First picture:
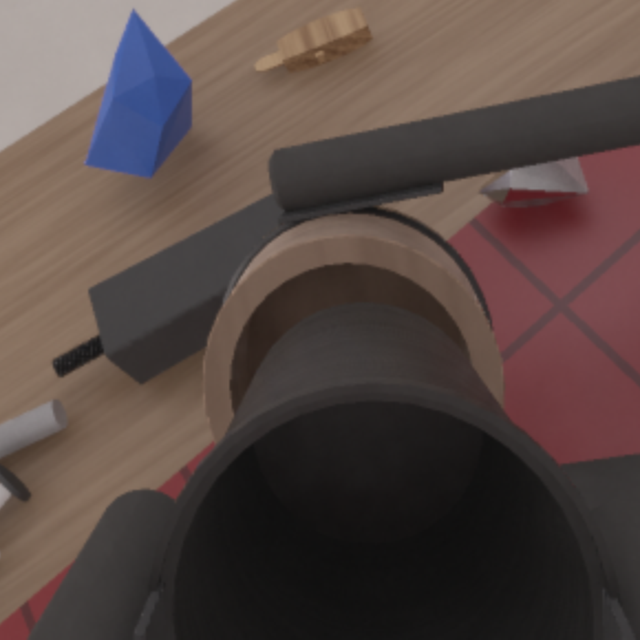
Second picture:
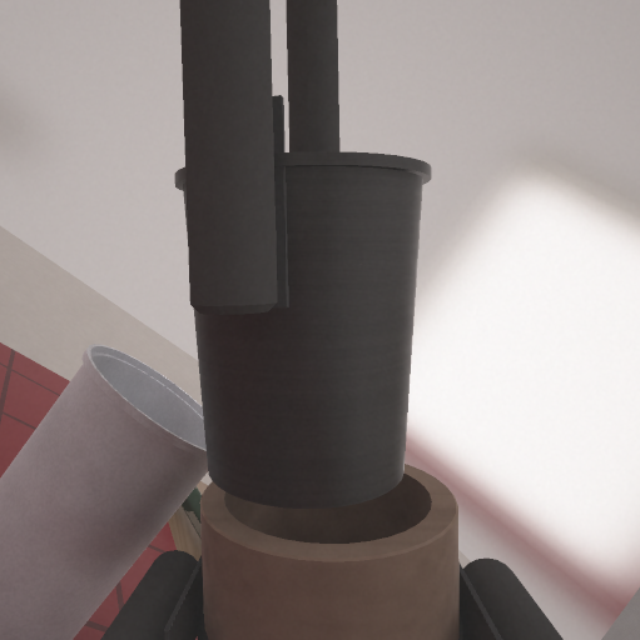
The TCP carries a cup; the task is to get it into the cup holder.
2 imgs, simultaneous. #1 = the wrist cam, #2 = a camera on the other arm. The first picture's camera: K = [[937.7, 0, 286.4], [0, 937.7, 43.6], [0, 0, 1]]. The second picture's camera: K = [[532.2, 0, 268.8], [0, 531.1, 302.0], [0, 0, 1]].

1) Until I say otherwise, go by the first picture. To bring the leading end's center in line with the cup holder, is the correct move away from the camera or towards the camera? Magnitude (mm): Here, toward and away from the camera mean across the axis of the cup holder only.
towards, 3.7 mm

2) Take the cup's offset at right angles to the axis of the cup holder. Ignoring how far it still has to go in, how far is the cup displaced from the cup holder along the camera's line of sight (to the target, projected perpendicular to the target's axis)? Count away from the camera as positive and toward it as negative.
+3.7 mm

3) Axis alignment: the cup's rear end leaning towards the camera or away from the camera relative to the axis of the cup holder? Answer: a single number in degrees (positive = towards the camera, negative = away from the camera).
1

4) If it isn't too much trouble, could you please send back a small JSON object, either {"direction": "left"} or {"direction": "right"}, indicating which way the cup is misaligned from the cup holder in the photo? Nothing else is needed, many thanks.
{"direction": "right"}

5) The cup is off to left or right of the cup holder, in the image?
Right

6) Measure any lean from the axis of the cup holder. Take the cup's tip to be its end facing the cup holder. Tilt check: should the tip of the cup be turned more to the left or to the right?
right

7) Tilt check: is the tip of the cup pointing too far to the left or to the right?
left
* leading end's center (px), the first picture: (366, 423)
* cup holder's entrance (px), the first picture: (351, 386)
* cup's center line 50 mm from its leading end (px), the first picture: (377, 577)
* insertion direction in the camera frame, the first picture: [0.09, 0.03, 1.00]
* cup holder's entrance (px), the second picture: (325, 492)
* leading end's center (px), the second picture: (304, 463)
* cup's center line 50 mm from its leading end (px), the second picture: (301, 223)
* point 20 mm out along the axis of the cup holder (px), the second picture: (323, 400)
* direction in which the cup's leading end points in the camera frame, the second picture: [0.02, 1.00, 0.09]
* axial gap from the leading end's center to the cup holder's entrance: 7.0 mm
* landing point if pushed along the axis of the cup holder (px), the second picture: (305, 495)
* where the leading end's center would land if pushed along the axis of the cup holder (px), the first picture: (366, 409)

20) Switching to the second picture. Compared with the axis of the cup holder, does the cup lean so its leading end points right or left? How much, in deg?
left, 1°
